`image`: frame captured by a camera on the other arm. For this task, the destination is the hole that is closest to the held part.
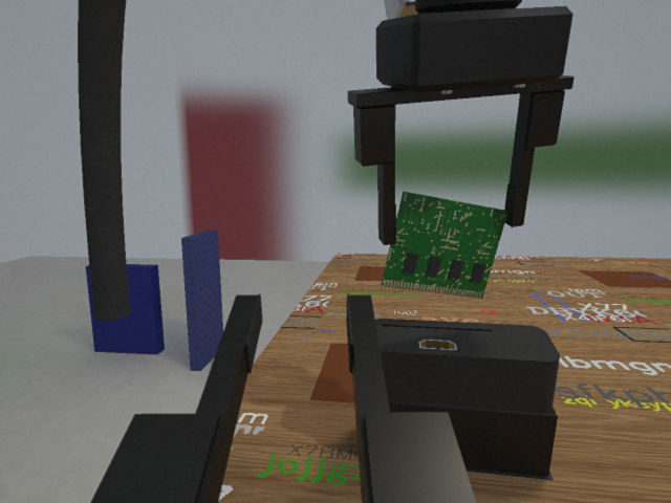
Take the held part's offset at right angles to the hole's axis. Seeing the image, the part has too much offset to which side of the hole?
The left
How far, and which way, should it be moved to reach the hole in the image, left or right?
2.4 mm right
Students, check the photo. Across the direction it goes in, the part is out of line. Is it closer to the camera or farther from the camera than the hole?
Closer
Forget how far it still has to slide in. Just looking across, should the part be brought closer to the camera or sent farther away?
farther away
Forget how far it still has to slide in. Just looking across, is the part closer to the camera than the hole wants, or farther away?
closer
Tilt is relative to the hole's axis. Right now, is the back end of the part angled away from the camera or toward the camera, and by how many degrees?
Away from the camera, 7 degrees
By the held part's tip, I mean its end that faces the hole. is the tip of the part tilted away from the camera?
no
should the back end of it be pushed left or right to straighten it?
left
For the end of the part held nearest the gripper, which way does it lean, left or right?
right
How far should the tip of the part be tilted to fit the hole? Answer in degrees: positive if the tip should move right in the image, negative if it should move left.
+12°
